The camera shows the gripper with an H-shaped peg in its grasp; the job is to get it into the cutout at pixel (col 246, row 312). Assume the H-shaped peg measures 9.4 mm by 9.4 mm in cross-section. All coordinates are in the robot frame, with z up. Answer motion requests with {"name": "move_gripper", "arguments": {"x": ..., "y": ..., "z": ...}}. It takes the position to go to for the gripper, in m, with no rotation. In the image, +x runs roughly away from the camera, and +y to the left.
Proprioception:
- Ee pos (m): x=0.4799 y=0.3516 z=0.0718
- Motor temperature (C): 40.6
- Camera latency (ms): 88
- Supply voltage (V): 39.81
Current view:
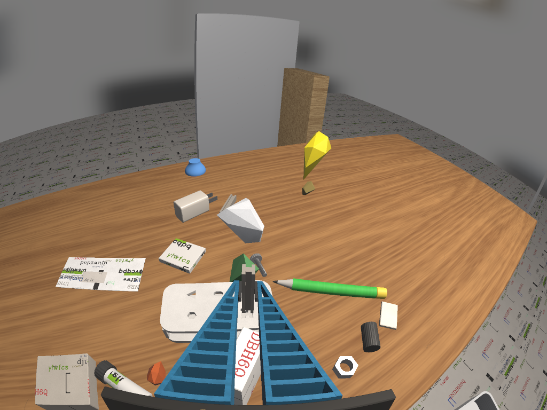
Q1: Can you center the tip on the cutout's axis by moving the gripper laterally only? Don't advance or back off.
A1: {"name": "move_gripper", "arguments": {"x": 0.4889, "y": 0.3515, "z": 0.0718}}
